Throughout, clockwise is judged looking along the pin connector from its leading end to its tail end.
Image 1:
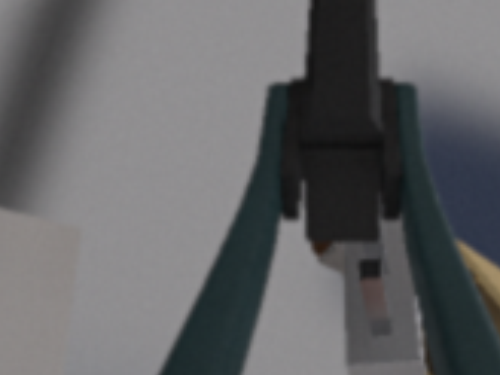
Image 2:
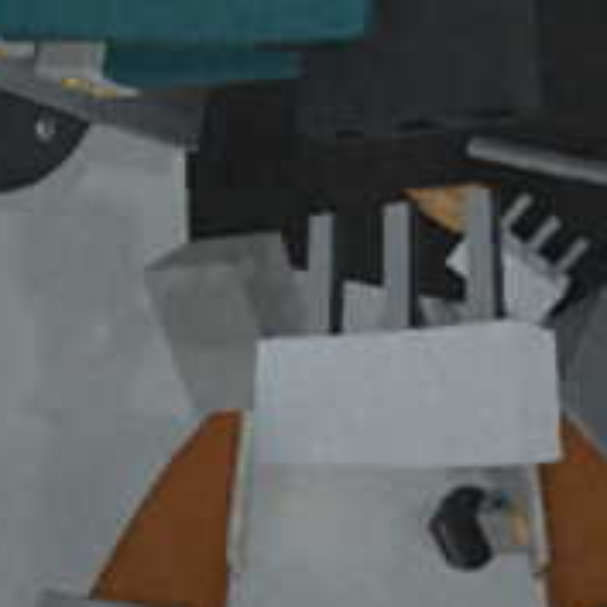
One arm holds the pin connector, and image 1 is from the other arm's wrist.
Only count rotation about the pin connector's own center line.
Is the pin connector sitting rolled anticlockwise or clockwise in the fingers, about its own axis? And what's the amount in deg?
30° clockwise
